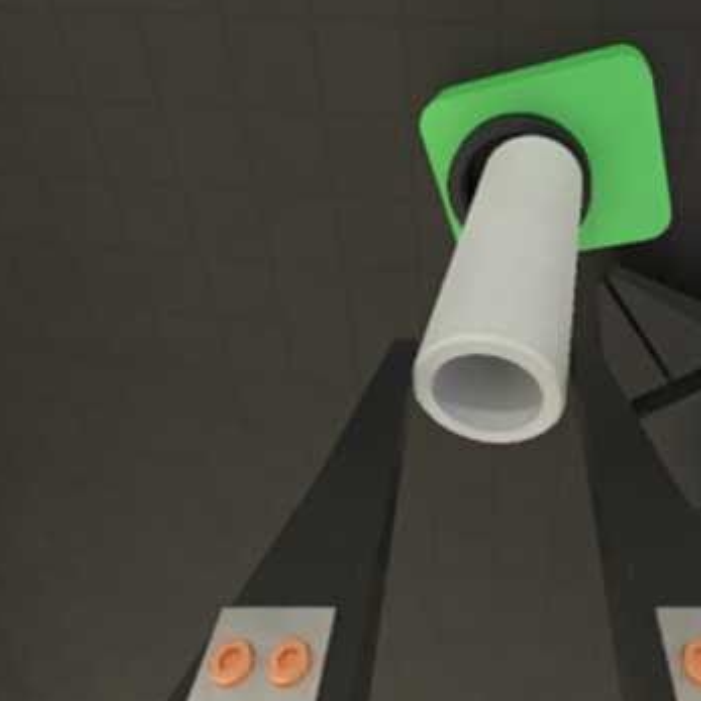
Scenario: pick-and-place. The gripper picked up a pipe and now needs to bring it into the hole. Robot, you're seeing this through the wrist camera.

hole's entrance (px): (518, 191)
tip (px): (532, 182)
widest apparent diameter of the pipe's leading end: 98 px
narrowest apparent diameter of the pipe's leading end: 87 px
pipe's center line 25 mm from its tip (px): (525, 216)
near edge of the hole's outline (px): (530, 140)
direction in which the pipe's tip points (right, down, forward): [0.16, -0.59, 0.79]
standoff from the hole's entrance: 2 mm
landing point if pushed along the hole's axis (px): (533, 180)
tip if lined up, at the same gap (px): (517, 194)

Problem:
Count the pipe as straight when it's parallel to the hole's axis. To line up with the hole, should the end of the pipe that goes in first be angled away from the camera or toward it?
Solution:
away

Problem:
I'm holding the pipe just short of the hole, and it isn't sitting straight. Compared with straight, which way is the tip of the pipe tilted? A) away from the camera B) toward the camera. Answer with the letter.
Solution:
B

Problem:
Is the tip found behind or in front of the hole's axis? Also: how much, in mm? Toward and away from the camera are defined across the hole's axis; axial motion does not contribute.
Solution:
6 mm in front
